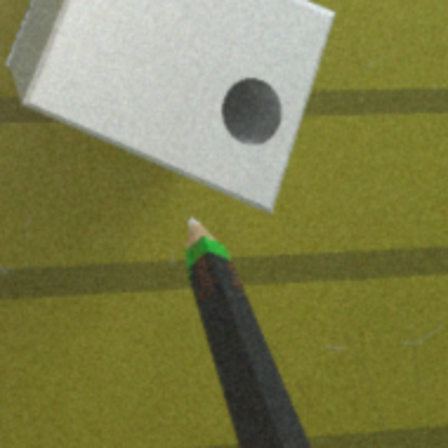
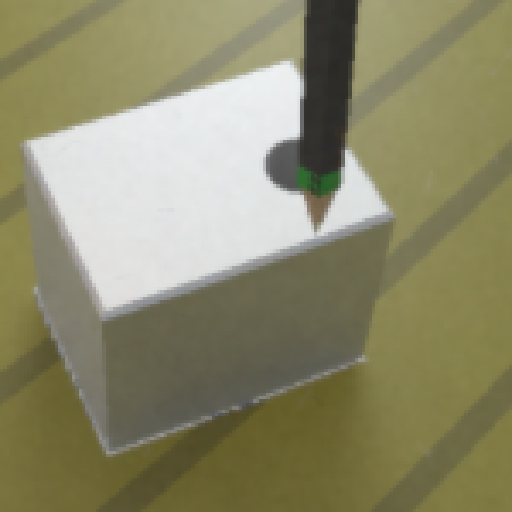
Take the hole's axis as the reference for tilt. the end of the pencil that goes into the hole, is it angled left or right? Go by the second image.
right

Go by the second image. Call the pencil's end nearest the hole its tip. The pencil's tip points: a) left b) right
b

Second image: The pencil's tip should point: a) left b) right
a

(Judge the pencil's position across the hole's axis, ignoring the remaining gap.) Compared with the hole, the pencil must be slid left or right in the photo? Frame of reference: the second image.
Left

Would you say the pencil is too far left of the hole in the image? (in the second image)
No

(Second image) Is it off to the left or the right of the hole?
right

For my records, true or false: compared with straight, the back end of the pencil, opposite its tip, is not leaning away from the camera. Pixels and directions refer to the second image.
True

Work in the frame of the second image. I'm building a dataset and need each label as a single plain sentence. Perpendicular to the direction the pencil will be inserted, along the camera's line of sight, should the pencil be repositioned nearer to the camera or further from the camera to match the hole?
It should be repositioned further from the camera.

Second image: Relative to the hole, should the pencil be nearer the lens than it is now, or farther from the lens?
Farther
